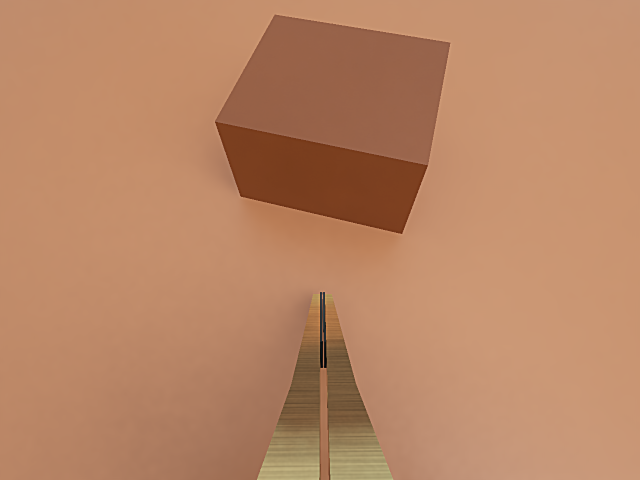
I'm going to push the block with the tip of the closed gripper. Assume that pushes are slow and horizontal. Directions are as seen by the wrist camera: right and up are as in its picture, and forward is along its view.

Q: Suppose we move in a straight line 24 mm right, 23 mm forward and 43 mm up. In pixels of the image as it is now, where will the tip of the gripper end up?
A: (378, 191)

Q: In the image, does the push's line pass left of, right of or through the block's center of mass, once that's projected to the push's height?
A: Right of it

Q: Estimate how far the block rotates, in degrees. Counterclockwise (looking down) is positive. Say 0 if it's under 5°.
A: 16
